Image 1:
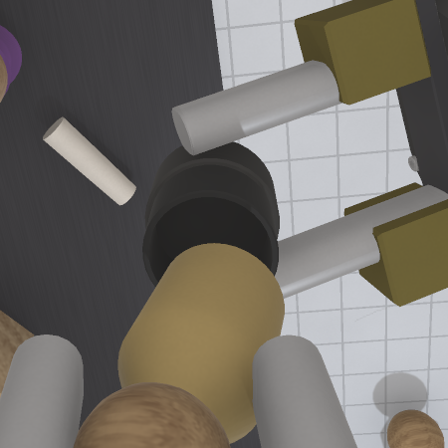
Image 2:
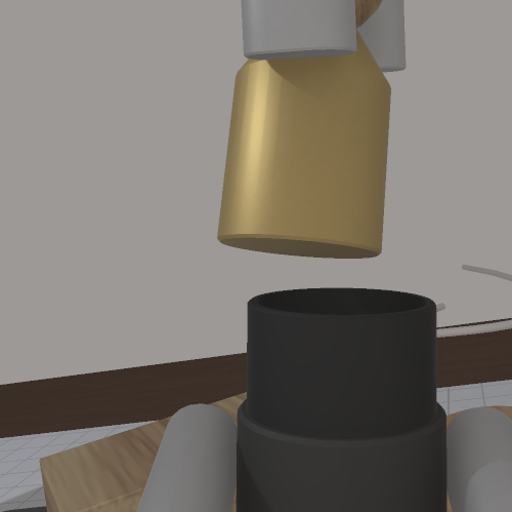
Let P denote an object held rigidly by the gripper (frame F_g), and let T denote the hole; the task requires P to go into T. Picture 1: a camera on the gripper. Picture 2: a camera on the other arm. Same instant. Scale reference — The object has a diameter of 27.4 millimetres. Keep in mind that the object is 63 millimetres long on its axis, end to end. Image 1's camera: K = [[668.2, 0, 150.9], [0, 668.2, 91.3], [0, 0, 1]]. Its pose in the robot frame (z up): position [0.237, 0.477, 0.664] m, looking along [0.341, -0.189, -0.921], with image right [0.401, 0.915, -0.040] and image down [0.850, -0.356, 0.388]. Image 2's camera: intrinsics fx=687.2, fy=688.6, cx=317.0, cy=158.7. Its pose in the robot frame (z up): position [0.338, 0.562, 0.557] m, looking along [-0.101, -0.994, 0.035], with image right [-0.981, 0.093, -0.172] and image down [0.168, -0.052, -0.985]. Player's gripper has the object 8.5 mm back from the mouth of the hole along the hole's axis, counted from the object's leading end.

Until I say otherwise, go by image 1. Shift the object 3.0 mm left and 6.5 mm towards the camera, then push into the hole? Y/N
No. Tilt the object's rear end 11° right, pivoting on its leading end. Then make that move, and slide it straight in.
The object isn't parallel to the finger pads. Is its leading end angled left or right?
Right
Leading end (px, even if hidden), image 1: [221, 300]
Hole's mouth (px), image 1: [209, 254]
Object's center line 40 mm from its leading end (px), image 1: [172, 422]
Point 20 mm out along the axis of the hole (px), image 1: [207, 301]
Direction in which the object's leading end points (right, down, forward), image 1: [0.30, -0.20, 0.93]
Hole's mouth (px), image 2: [341, 300]
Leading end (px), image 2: [299, 249]
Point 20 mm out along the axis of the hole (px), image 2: [341, 180]
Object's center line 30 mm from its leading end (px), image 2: [314, 78]
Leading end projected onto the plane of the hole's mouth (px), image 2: [298, 300]
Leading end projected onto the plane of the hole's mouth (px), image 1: [221, 281]
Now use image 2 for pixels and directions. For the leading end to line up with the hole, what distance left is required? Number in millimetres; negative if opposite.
-7.1
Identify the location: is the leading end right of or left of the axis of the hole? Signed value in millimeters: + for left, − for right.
7.1
